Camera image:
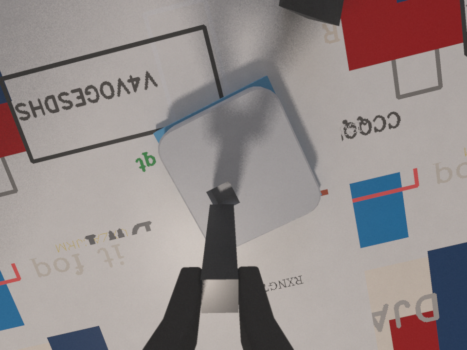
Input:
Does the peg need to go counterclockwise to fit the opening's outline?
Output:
Yes
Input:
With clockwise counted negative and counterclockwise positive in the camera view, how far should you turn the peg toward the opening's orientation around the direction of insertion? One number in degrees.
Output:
+26°
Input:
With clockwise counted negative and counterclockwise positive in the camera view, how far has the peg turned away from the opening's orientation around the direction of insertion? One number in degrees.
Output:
-26°
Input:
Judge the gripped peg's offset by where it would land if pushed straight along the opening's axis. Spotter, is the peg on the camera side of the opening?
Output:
No
